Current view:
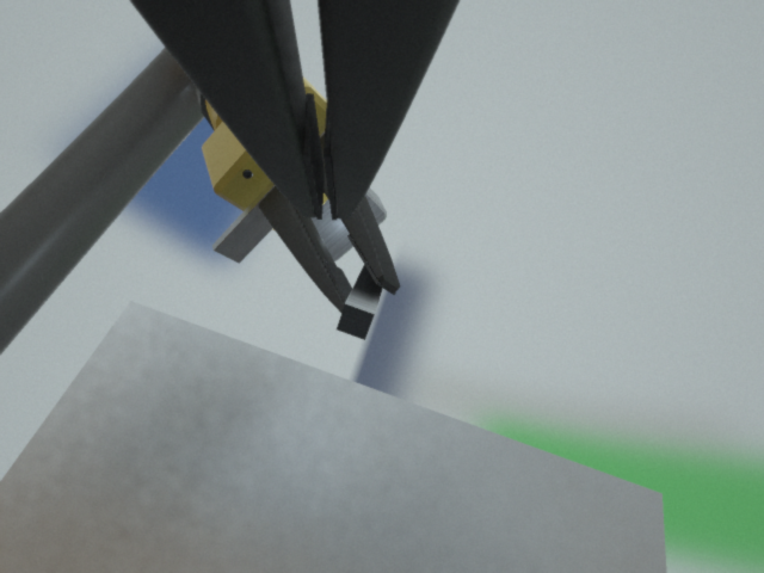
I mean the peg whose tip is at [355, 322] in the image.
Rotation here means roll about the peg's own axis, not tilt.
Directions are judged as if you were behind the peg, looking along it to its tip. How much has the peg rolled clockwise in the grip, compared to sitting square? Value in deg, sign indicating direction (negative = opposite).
+26.6
